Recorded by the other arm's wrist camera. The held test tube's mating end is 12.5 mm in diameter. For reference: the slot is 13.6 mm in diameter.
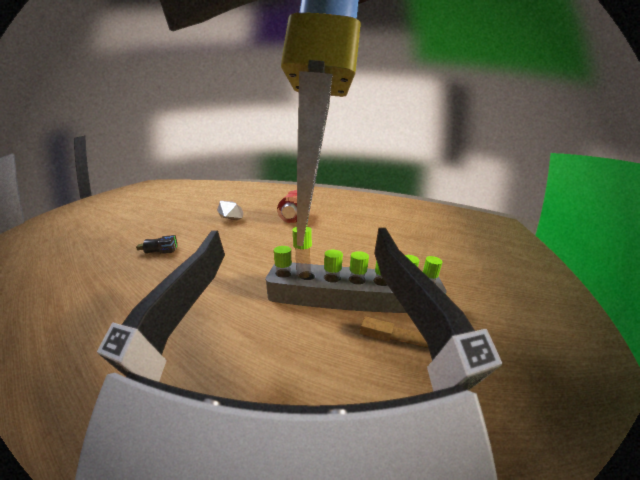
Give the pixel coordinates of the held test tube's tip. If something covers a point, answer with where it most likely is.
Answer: (303, 275)
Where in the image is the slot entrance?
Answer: (307, 275)
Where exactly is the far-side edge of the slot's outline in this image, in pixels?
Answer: (307, 271)
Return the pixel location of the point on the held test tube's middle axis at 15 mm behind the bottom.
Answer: (303, 260)
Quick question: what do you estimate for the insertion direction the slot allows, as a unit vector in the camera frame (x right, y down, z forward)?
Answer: [-0.01, 0.93, 0.38]
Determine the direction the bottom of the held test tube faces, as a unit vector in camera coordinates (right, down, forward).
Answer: [0.01, 0.93, 0.37]
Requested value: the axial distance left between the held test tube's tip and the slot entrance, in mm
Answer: 1.9
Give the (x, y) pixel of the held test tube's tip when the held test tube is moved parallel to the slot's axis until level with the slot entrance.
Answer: (303, 276)
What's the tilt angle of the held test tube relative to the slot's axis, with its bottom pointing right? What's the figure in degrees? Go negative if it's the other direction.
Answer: 1
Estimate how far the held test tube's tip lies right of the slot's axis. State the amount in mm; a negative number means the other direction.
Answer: -3.6
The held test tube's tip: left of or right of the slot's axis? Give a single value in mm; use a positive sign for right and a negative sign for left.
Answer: -3.6
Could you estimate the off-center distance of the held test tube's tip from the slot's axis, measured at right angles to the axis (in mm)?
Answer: 4.3
